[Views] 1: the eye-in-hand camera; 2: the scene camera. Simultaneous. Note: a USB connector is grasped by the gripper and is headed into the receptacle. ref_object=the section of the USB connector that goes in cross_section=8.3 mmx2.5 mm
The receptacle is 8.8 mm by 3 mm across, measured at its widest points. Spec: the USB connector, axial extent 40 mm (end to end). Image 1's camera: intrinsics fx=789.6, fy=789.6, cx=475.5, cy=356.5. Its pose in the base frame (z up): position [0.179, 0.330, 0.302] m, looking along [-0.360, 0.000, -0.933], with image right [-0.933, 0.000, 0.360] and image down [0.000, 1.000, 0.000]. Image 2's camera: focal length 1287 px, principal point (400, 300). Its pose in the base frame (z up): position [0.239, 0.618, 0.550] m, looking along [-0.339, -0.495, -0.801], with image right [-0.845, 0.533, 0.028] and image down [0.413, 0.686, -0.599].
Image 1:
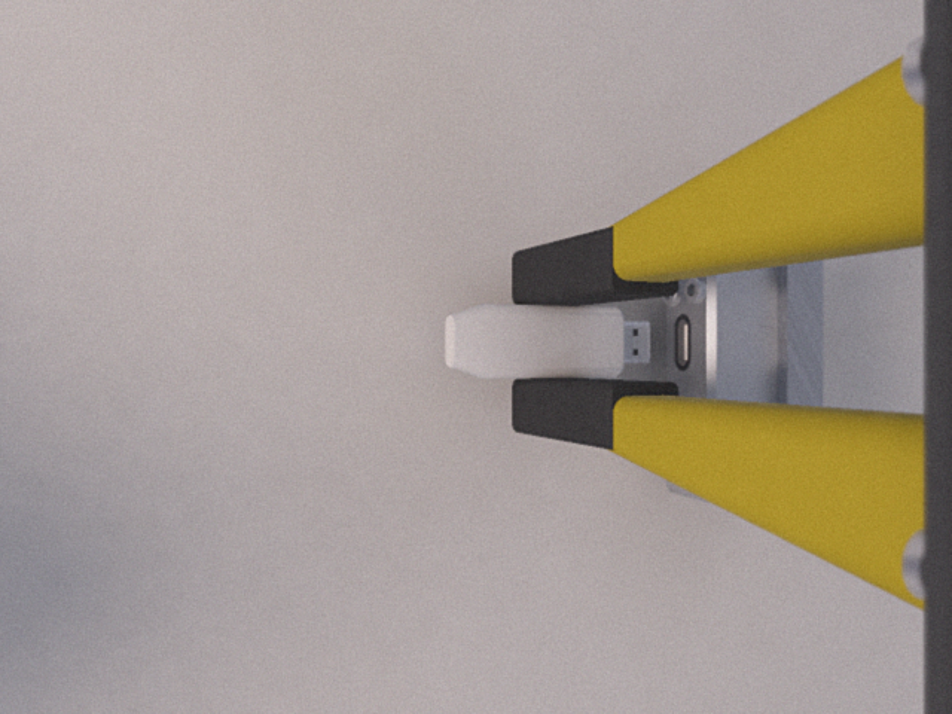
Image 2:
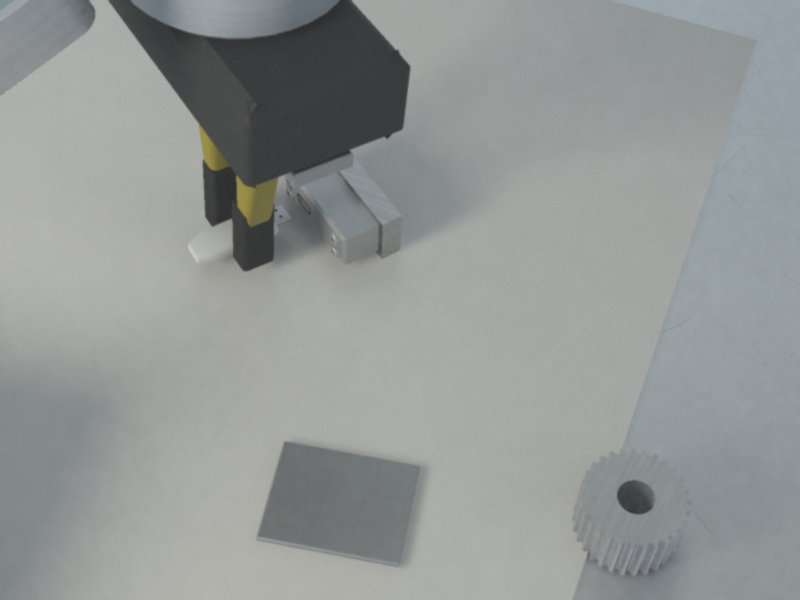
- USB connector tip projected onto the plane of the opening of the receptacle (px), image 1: (682, 342)
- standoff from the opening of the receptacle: 8 mm
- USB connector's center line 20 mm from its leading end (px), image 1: (552, 341)
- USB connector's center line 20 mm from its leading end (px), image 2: (239, 232)
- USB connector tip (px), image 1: (647, 342)
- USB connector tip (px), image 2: (286, 212)
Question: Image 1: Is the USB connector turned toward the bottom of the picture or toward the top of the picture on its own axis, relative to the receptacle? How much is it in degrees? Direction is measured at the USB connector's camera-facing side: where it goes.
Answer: 0°
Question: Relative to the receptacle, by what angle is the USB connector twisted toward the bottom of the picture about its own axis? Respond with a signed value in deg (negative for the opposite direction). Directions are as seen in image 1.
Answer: 0
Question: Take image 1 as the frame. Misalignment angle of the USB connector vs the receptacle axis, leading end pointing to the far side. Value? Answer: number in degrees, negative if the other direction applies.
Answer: 0
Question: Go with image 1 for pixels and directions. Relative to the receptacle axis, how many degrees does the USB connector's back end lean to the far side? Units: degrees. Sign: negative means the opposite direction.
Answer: 0
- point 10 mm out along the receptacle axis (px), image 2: (281, 213)
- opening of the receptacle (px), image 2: (303, 203)
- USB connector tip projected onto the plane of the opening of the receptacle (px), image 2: (304, 204)
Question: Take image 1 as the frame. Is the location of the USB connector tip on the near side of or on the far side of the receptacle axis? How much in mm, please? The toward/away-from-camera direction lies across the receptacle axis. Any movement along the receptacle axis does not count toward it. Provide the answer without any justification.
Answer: 0 mm
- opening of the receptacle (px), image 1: (682, 342)
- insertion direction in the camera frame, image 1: [0.93, 0.00, 0.36]
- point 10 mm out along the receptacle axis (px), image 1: (638, 342)
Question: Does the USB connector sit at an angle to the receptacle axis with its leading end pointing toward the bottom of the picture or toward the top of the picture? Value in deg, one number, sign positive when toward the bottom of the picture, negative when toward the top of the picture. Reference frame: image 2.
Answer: 0
